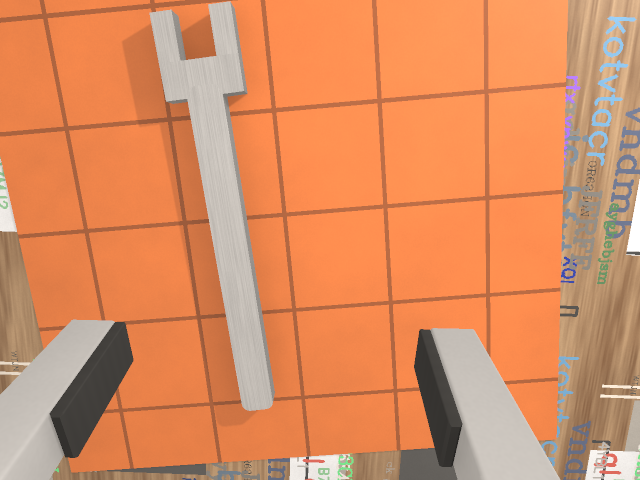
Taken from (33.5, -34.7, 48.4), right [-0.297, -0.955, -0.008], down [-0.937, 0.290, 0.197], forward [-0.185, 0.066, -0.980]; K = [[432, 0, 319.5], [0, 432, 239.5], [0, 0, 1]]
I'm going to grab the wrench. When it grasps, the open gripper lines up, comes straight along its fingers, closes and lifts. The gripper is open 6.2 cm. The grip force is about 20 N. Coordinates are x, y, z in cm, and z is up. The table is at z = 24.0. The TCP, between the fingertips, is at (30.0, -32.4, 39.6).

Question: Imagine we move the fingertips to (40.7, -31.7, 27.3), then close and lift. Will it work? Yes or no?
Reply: No

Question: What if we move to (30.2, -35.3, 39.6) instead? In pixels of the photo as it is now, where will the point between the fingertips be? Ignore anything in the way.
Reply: (397, 297)

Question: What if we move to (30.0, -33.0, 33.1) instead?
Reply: (307, 262)

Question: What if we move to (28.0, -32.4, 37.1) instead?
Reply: (305, 367)

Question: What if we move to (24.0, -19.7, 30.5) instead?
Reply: (79, 447)

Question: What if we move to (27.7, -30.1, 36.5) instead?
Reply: (235, 386)

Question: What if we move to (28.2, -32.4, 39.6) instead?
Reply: (298, 415)

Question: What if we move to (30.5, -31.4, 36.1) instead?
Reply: (248, 285)

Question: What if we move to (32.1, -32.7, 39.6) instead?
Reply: (254, 248)
